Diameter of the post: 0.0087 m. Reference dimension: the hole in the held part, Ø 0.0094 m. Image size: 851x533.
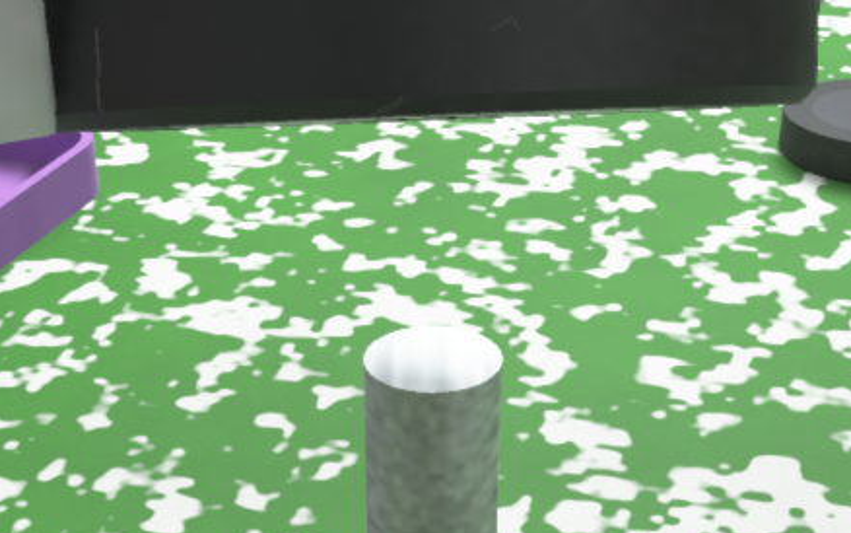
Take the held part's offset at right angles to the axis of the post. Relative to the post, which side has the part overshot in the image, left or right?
Left
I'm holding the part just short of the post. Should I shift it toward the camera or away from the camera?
I should shift it away from the camera.
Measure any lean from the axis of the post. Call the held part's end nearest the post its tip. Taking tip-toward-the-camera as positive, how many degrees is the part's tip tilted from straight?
21 degrees
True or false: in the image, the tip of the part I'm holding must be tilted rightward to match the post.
False
